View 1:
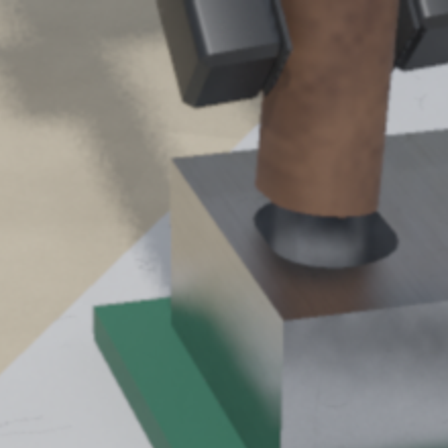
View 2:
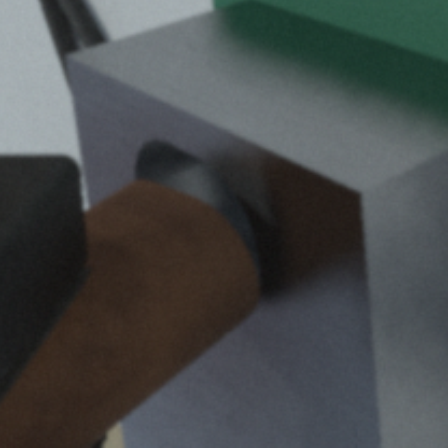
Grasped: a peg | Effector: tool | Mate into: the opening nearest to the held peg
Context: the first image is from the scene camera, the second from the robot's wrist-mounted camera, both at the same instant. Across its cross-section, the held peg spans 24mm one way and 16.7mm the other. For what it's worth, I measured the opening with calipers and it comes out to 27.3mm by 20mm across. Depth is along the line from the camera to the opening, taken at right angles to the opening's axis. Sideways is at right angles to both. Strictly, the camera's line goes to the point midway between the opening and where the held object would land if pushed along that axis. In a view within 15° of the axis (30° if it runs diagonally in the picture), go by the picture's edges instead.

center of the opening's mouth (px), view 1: [325, 229]
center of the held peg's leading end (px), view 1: [316, 195]
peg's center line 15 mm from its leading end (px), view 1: [324, 98]
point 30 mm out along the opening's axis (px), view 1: [330, 40]
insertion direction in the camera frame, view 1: [-0.01, 0.84, 0.54]
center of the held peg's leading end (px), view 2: [187, 249]
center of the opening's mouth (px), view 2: [193, 224]
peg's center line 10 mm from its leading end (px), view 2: [117, 298]
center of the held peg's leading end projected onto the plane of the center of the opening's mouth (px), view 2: [214, 236]
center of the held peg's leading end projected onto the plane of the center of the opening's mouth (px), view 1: [315, 218]
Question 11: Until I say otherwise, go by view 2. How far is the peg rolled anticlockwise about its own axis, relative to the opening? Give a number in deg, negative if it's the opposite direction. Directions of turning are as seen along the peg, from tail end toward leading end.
0.9
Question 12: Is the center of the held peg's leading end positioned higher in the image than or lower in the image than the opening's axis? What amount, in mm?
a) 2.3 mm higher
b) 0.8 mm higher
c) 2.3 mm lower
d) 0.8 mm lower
c
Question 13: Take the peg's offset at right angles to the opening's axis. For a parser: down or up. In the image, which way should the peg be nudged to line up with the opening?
up
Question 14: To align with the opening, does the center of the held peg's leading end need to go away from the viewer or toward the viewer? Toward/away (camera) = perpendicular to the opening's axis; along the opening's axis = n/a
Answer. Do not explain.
away
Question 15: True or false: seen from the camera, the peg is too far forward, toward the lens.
True
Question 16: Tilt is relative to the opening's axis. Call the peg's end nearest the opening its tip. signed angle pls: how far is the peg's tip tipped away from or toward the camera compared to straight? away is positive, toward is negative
+3.3°
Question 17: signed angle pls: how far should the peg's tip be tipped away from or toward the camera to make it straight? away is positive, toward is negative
-3.3°
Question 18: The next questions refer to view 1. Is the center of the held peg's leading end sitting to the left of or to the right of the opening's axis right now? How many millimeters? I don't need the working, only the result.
1.5 mm left
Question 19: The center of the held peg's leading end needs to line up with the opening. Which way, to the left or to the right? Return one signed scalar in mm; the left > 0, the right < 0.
-1.5
